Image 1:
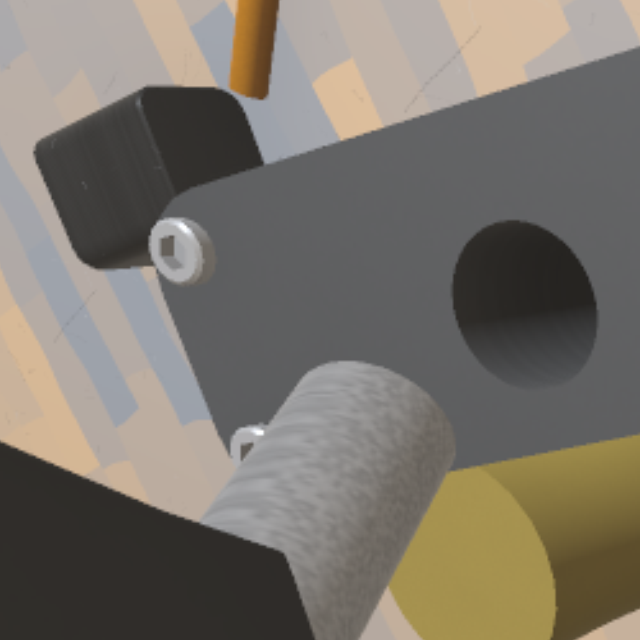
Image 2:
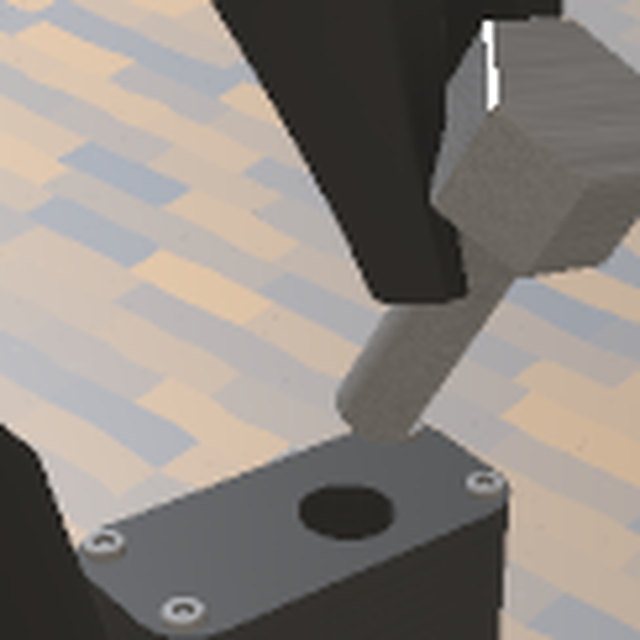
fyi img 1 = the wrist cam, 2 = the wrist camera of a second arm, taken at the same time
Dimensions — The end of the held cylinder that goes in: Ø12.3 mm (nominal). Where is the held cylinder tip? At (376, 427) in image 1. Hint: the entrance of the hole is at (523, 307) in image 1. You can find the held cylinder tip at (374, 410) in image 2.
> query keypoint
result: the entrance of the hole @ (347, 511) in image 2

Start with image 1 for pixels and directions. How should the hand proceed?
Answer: Tilt the held cylinder's back end 27.6° up in the image and 8.2° away from the camera, pivoting on its tip. Move the held cylinder 7 mm up in the image. Then push it straight in.
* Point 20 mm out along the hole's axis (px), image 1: (374, 330)
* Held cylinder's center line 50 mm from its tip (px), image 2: (523, 183)
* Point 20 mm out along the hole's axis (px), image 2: (347, 403)
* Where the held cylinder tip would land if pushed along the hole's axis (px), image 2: (373, 534)
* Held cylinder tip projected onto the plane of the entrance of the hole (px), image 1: (543, 384)
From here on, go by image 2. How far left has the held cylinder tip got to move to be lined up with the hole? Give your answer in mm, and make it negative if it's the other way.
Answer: 4
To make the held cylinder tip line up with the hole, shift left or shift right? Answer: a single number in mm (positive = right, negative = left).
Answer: -4
